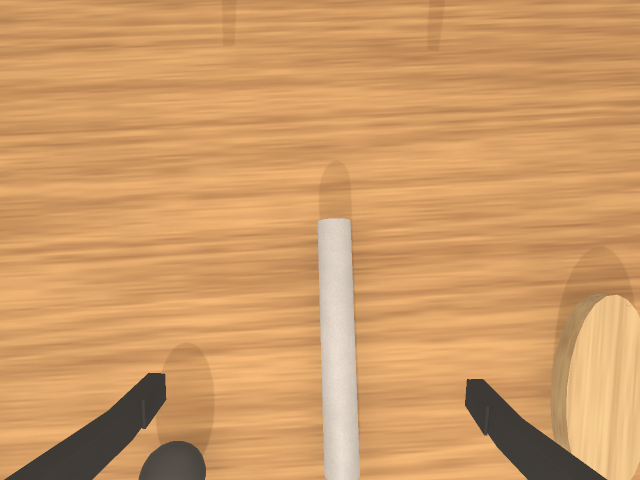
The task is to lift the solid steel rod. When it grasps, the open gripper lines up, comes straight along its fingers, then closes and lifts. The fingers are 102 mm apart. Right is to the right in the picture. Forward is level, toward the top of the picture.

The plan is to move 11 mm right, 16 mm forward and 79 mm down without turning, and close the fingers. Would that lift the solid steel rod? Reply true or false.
true
